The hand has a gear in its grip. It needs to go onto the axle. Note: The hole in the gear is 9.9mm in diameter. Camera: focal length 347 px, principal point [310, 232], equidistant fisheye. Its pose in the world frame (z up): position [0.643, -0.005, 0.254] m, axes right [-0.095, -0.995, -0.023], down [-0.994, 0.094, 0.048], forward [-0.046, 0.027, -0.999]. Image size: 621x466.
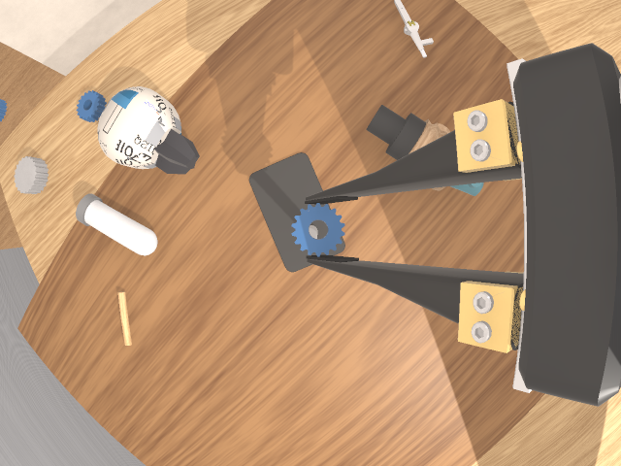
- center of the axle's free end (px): [309, 236]
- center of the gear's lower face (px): [318, 229]
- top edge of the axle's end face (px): [309, 228]
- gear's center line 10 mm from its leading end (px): [318, 229]
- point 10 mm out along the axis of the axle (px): [308, 237]
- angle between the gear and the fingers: 32 degrees
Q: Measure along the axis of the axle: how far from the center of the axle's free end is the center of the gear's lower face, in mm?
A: Can't tell exactly when looking along the axis: probably 6 to 26 mm. A side view would help.
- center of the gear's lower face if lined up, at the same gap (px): [308, 237]
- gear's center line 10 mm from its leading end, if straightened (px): [318, 230]
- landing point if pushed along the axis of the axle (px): [318, 228]
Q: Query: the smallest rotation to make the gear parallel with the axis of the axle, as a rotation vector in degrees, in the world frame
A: [0, -2, 0]
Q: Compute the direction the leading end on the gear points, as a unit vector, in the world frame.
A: [-0.04, 0.00, -1.00]
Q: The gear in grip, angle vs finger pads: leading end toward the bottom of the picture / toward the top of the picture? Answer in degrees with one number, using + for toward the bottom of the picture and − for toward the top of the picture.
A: 0
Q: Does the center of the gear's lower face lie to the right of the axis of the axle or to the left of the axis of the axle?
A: right
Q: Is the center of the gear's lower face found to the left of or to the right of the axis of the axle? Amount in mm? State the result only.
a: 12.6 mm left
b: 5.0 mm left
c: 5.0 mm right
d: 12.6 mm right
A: c
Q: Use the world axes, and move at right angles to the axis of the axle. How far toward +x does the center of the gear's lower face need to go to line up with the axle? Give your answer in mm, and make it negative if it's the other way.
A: -3.5
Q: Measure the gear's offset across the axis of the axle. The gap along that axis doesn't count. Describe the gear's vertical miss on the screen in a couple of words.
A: Too far up
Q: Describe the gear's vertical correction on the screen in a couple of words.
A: Move it down
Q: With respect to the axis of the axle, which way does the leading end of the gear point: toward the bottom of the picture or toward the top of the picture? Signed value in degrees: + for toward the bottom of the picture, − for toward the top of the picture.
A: 2
